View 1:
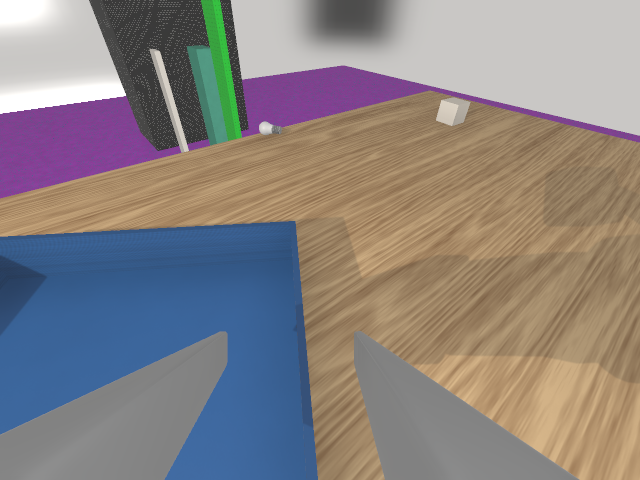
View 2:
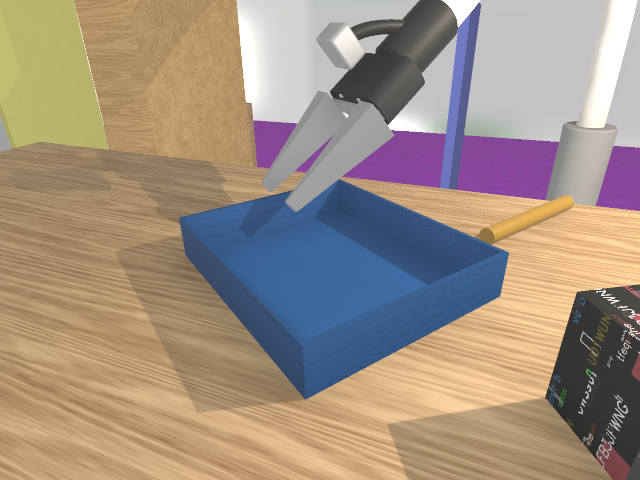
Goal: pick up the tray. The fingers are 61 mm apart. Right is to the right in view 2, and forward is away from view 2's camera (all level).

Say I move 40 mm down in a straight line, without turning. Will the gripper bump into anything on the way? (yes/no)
yes
